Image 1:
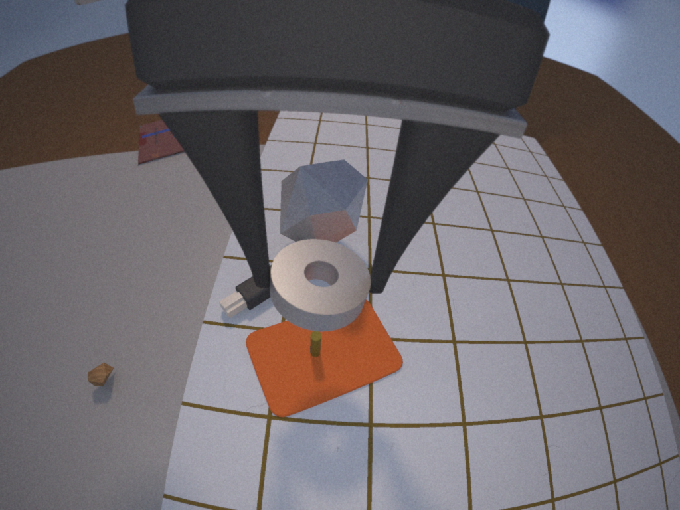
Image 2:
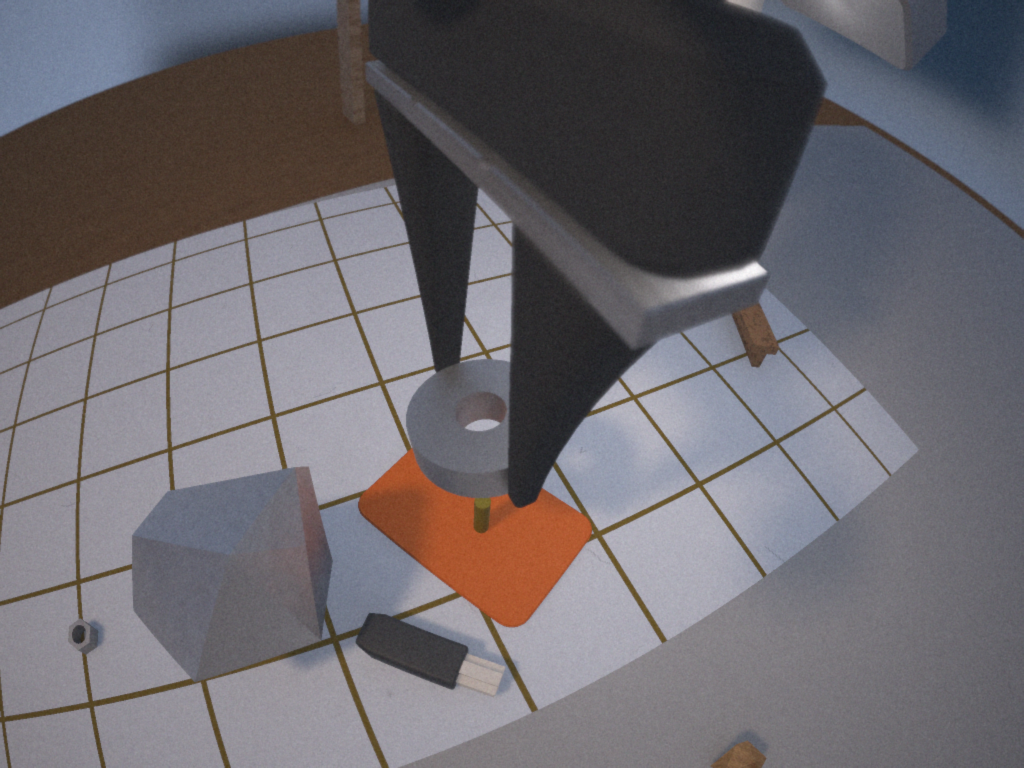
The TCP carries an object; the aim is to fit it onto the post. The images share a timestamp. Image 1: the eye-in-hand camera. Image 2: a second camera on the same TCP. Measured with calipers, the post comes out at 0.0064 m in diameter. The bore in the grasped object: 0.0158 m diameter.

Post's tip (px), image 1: [315, 335]
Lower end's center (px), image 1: [317, 291]
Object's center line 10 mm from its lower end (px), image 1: [320, 277]
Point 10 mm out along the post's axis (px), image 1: [316, 327]
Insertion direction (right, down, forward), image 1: [-0.08, 0.66, 0.75]
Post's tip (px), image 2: [482, 501]
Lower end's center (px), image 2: [484, 438]
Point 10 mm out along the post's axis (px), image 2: [483, 488]
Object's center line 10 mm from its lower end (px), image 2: [481, 417]
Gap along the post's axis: 43 mm
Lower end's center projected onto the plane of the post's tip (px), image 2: [480, 502]
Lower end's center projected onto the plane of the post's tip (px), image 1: [315, 334]
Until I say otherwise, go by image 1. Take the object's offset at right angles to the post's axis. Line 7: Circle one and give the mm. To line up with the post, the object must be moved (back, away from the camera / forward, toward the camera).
Forward, toward the camera, 1 mm
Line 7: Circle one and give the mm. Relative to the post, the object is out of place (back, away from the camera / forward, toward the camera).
Back, away from the camera, 1 mm
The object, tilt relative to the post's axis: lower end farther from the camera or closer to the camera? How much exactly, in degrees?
4° closer
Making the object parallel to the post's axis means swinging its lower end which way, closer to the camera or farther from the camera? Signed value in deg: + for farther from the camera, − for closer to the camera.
4
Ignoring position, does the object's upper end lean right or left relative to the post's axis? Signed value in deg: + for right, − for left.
6
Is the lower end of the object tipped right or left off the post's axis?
Left
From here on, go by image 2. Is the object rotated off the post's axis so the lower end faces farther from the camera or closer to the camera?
Closer
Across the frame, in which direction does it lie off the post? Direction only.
left
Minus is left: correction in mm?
1 mm
